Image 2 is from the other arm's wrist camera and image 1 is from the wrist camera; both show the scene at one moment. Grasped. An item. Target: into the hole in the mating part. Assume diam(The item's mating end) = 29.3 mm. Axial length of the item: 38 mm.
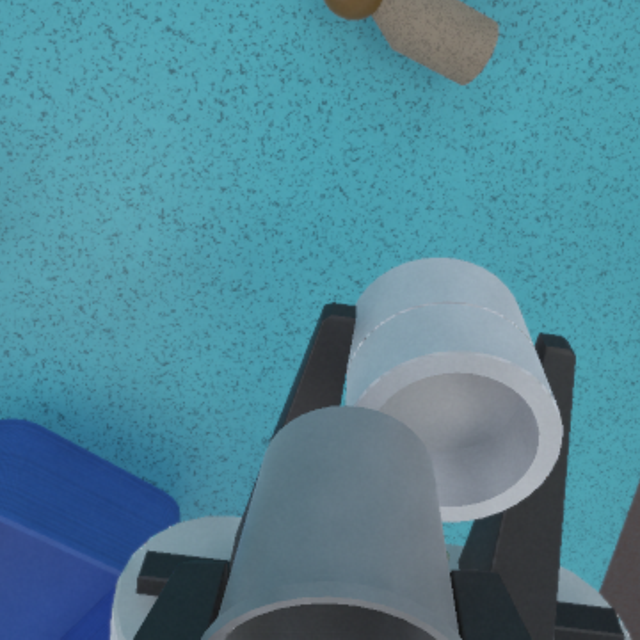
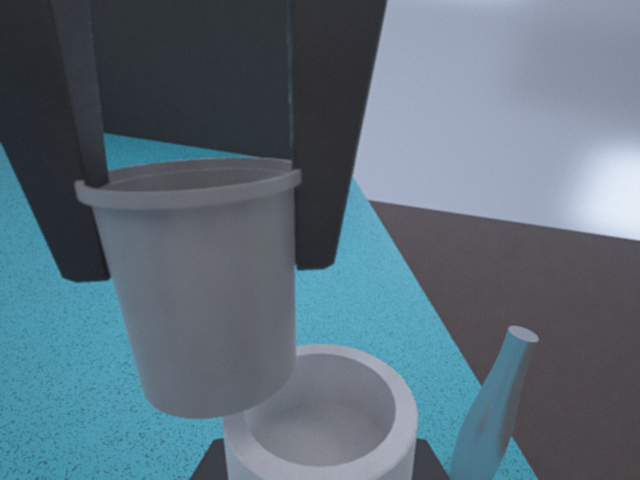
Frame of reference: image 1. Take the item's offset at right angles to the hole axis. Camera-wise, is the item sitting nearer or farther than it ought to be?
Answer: nearer

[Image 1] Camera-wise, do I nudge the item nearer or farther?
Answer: farther

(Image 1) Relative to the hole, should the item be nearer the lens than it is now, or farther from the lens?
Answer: Farther

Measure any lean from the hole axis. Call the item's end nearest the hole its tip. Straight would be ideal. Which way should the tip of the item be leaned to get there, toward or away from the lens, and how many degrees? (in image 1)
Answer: Toward the lens, 2°

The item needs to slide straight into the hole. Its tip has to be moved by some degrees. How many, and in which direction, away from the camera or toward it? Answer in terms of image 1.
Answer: 2 degrees, toward the camera.

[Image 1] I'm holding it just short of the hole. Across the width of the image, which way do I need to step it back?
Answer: To the right.

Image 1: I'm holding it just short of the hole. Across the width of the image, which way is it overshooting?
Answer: To the left.

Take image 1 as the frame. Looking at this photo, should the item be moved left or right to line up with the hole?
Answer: It should be moved right.
